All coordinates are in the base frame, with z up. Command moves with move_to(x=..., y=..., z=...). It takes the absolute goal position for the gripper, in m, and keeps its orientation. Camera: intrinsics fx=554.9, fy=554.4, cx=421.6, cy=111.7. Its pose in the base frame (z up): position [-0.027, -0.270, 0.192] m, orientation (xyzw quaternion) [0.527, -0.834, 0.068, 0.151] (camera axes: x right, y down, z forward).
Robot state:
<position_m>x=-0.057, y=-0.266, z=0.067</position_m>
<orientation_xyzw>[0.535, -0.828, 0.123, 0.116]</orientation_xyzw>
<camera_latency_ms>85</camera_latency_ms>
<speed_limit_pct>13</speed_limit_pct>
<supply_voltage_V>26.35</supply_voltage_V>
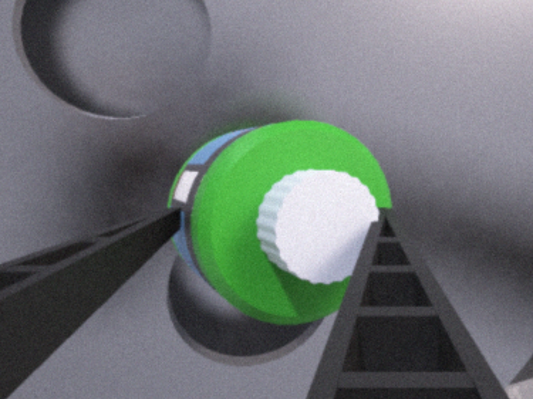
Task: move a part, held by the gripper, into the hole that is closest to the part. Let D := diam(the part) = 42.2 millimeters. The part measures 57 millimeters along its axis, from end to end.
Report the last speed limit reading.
13%
